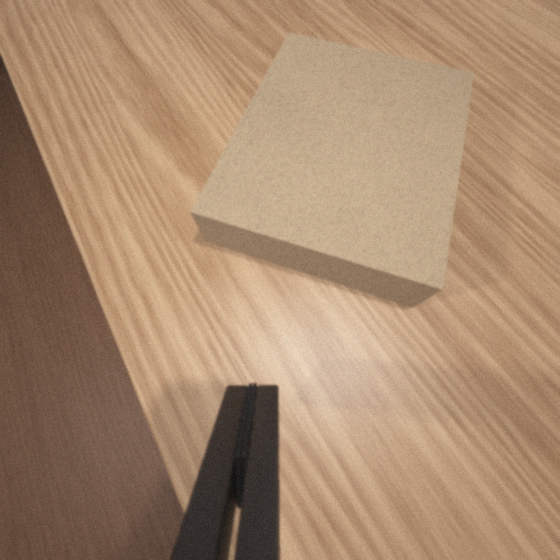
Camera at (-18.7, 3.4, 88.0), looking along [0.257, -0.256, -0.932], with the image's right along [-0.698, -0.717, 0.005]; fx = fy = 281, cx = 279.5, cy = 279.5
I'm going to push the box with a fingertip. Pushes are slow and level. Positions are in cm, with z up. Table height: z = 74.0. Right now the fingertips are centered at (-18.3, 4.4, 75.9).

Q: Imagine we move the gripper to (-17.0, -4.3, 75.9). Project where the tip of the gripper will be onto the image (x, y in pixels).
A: (368, 244)

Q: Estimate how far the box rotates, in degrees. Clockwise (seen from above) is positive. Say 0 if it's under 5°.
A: -10

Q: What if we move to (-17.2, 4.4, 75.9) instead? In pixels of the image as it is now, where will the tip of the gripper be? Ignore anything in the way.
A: (235, 380)

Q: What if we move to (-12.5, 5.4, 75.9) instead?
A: (147, 314)
